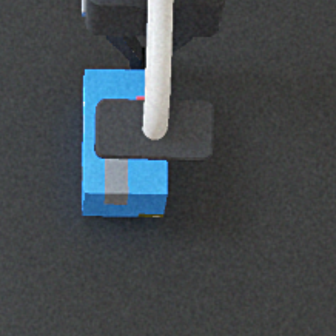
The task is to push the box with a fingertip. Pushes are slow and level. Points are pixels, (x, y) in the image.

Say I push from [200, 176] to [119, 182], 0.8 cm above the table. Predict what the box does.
It slides, and turns clockwise by about 40° (seen from above).
